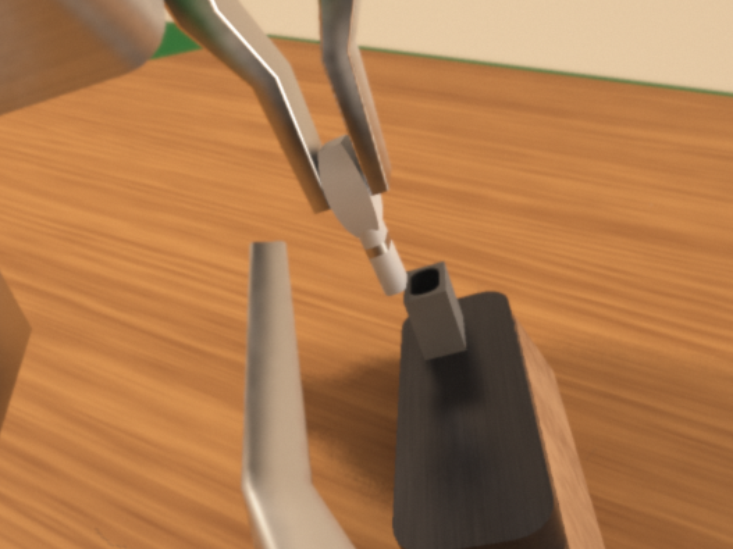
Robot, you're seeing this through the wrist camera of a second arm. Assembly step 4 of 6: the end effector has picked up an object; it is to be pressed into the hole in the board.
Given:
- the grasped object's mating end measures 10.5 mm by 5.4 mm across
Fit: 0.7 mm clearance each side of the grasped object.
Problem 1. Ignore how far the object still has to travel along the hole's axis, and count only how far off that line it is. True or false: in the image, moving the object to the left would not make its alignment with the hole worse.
False
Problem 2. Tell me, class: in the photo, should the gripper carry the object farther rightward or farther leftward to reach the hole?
It should carry it farther rightward.
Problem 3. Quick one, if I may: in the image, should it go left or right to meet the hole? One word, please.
right
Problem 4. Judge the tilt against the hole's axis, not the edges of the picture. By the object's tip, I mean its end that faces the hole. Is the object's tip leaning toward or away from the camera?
It's leaning toward the camera.
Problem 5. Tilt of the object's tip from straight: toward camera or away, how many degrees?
Toward, 5°
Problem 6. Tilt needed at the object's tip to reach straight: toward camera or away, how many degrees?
Away, 5°
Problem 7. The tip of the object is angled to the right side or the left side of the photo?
It is angled to the right side.
